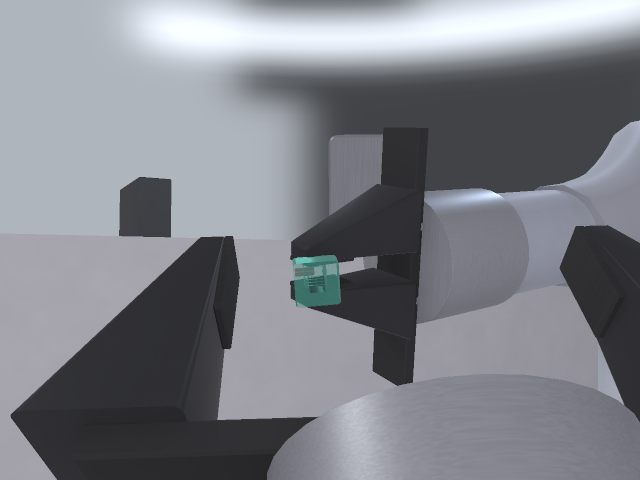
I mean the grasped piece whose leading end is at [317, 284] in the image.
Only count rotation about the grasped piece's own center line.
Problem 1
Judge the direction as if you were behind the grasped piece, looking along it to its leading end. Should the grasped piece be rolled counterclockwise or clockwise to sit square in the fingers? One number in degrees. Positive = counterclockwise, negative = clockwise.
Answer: 5.2
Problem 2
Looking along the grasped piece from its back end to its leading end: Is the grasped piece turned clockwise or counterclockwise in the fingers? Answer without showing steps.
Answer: Clockwise
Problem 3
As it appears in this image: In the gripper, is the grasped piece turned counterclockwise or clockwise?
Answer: Counterclockwise
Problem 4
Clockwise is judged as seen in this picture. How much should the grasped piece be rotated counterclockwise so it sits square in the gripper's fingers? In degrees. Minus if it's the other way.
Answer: -5.2
